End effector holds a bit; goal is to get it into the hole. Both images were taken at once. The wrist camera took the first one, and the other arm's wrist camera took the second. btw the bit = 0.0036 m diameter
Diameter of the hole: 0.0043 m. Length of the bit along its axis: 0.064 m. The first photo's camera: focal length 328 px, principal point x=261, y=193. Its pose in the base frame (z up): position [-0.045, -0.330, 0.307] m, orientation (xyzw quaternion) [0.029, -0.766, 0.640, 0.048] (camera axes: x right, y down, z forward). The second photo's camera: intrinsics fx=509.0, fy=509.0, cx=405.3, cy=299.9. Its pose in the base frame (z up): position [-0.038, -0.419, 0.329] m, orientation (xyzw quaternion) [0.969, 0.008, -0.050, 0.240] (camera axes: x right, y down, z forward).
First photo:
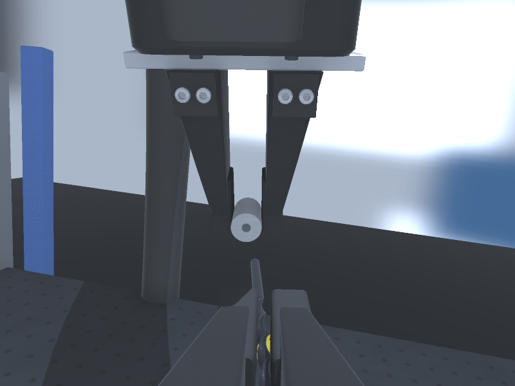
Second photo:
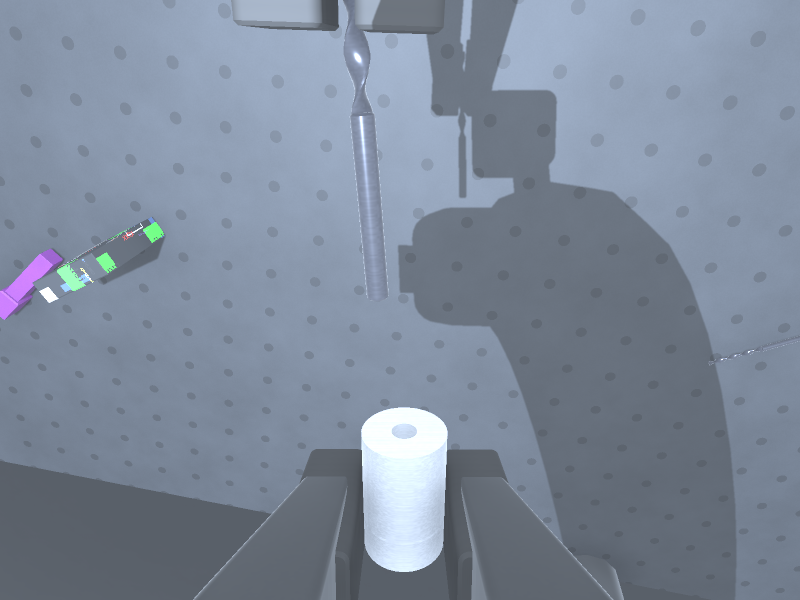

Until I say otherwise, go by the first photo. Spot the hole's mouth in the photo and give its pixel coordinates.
x=246, y=227

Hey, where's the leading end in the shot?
x=254, y=261

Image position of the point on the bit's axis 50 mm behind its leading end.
x=263, y=345

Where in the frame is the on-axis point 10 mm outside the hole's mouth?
x=245, y=237

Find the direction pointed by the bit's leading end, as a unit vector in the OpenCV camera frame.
[-0.06, -0.24, 0.97]

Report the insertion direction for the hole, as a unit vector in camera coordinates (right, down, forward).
[0.00, -0.30, 0.95]

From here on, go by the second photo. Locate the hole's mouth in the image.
x=404, y=431

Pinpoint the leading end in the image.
x=378, y=297

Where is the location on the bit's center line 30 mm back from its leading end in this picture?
x=361, y=101

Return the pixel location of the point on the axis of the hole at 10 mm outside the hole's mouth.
x=404, y=378

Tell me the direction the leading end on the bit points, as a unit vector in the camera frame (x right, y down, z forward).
[0.06, 0.91, 0.41]

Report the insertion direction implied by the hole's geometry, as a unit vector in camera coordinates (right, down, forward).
[0.00, 0.94, 0.35]

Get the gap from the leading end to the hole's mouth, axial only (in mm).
21.8 mm

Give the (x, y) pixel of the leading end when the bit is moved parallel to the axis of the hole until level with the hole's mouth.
x=379, y=412

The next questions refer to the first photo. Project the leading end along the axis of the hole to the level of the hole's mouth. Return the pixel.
x=255, y=238

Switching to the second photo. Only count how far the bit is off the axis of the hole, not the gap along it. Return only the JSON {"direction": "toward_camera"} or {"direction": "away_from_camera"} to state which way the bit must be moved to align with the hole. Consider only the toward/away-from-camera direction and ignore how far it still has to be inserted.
{"direction": "toward_camera"}

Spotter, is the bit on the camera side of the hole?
No

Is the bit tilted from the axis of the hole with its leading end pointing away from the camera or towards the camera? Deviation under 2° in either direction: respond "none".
away

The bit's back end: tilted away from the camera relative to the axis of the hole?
no

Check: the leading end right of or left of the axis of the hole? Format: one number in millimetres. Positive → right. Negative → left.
-4.2

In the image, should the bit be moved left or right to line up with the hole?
Right

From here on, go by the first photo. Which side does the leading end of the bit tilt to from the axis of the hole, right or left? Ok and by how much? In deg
left, 3°

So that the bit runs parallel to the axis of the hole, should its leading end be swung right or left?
right

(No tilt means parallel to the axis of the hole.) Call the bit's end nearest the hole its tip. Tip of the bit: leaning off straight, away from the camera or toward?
Away

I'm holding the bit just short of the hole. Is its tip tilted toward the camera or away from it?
Away from the camera.
